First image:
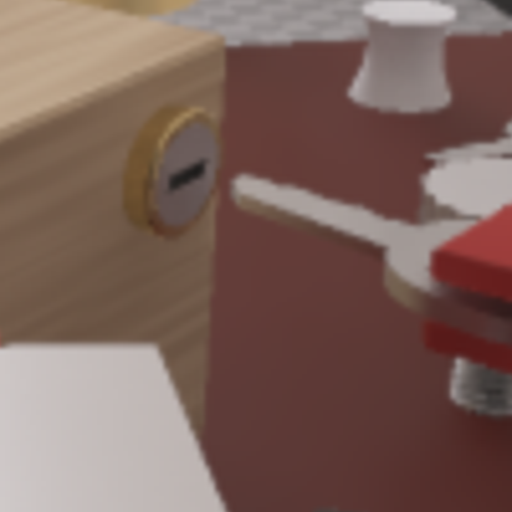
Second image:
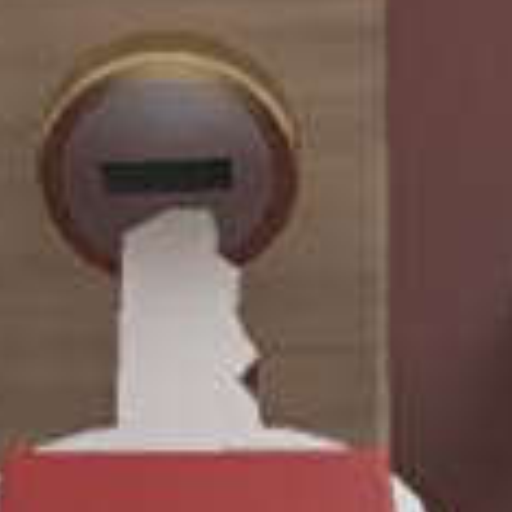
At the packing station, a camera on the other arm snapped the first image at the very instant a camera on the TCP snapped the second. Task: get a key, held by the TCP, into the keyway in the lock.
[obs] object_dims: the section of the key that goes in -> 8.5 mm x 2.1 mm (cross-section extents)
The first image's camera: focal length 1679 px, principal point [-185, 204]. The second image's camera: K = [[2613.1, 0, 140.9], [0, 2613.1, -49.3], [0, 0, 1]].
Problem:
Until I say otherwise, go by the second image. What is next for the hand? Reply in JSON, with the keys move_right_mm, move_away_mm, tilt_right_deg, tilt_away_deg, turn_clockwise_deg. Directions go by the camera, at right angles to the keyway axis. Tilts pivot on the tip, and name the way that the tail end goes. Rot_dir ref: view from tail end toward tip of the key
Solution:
{"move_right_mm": -1.5, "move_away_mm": 0.1, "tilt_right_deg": 0, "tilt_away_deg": -4, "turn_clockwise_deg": -2}
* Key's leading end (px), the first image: [237, 184]
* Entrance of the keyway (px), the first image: [186, 175]
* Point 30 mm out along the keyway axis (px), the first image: [389, 234]
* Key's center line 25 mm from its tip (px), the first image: [409, 246]
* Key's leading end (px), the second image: [189, 223]
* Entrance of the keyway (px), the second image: [167, 176]
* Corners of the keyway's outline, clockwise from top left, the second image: [100, 161], [232, 157], [233, 190], [102, 194]
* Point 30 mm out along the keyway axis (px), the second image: [165, 411]
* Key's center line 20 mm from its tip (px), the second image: [191, 402]
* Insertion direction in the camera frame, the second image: [0.01, -0.37, 0.93]
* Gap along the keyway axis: 7.1 mm
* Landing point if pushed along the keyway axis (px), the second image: [189, 174]
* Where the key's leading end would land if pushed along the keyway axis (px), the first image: [193, 171]
